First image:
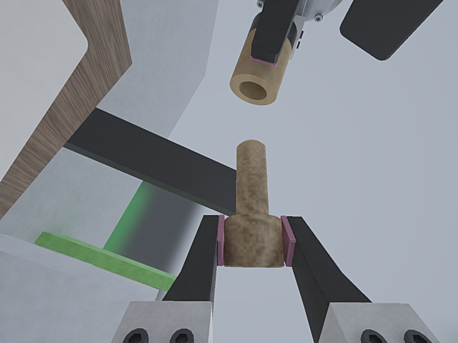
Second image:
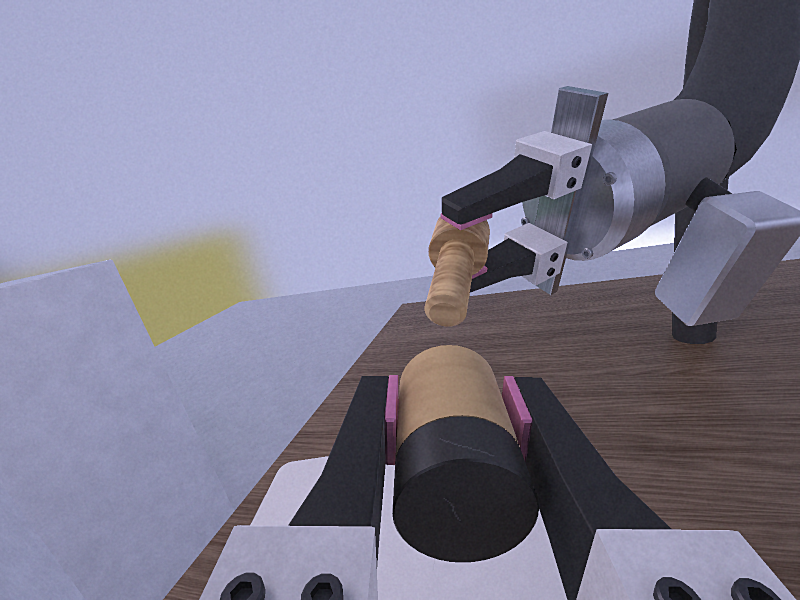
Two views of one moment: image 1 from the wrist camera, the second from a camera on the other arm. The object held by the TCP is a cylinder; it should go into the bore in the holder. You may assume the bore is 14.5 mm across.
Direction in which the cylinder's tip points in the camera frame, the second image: [-0.21, 0.65, -0.73]
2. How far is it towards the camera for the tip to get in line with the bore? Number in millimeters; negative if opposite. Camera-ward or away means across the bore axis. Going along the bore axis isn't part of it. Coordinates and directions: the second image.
-7.5
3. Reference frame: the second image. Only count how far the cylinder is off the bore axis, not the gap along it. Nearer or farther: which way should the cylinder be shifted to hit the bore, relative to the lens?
Farther
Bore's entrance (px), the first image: (252, 91)
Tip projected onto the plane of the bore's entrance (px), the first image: (268, 94)
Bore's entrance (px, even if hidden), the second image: (447, 387)
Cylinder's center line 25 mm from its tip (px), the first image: (252, 197)
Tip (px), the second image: (444, 314)
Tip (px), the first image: (251, 145)
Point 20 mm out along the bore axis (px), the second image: (441, 348)
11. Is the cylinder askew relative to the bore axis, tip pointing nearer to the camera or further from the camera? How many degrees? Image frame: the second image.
Further, 16.3°
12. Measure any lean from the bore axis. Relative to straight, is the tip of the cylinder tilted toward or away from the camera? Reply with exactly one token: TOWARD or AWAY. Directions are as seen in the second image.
AWAY
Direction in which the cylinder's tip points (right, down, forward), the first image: [0.01, -0.92, 0.38]
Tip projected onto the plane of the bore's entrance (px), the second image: (452, 360)
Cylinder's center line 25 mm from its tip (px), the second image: (454, 268)
